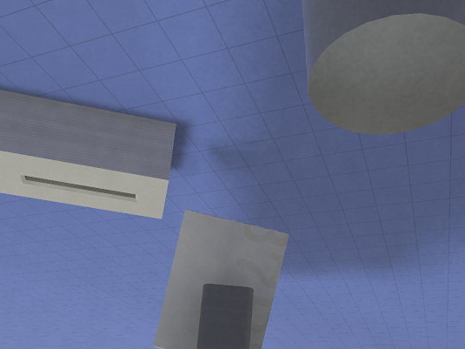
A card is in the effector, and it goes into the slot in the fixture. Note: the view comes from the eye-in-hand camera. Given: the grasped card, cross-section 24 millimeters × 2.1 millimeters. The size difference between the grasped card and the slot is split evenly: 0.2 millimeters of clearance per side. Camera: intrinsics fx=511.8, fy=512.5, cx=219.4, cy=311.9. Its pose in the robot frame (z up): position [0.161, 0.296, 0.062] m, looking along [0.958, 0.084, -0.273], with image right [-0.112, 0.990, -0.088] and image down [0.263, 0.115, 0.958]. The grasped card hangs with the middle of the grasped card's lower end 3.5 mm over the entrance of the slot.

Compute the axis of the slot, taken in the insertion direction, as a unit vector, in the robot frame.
[0.00, 0.00, -1.00]
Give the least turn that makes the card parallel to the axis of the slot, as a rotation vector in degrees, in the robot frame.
[-7, -19, 0]
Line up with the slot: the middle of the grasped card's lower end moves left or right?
left
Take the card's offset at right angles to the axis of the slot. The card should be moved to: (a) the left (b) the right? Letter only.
a
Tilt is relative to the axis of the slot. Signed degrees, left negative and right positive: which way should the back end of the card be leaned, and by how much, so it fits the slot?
+5°
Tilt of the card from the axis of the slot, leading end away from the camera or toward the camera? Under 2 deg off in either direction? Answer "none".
toward
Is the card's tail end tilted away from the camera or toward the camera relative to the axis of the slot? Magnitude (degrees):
20 deg away
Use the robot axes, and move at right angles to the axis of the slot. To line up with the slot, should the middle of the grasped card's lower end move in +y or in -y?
-y
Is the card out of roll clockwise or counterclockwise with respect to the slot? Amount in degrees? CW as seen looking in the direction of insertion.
10 deg counterclockwise
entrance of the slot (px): (80, 189)
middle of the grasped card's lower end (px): (237, 221)
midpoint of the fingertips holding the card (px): (227, 301)
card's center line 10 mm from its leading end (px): (226, 264)
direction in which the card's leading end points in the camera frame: [0.23, -0.97, -0.05]
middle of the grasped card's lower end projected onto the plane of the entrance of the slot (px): (238, 207)
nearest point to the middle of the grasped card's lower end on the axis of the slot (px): (78, 203)
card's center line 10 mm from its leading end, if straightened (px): (233, 262)
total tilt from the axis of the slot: 20 deg
